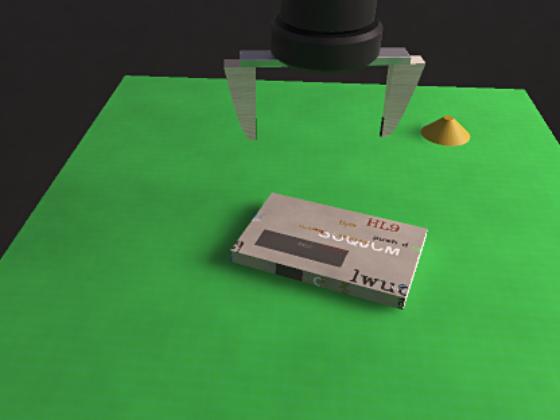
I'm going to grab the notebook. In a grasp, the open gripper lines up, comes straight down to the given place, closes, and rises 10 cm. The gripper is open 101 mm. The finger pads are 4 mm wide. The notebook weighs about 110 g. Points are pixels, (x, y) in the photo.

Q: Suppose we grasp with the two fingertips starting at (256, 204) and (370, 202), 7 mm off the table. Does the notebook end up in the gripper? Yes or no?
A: No
